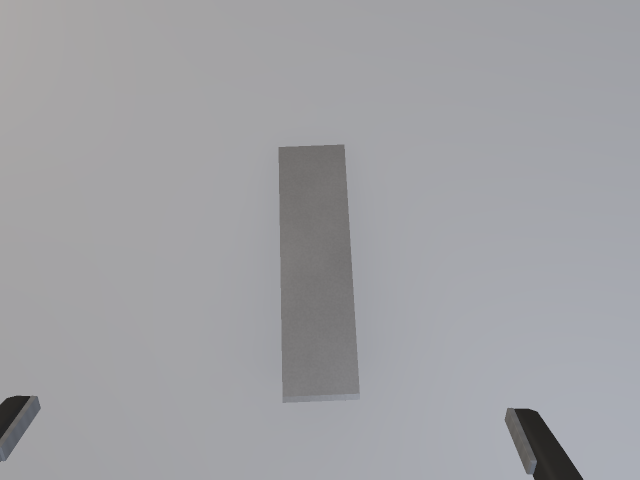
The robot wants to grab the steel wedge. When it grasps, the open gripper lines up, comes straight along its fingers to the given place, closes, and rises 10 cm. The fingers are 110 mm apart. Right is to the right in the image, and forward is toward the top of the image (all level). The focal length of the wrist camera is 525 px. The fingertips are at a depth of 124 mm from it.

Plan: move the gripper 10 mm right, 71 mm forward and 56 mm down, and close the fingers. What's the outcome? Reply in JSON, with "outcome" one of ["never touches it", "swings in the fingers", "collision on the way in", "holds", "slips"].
{"outcome": "never touches it"}

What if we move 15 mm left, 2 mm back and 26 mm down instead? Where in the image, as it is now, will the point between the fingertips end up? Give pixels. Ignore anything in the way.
(226, 392)

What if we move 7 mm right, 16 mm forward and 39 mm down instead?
(307, 323)

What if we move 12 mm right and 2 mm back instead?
(324, 415)

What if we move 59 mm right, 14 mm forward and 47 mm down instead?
(465, 327)

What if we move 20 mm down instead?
(279, 389)

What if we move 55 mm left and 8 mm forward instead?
(42, 371)

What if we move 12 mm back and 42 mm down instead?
(284, 414)
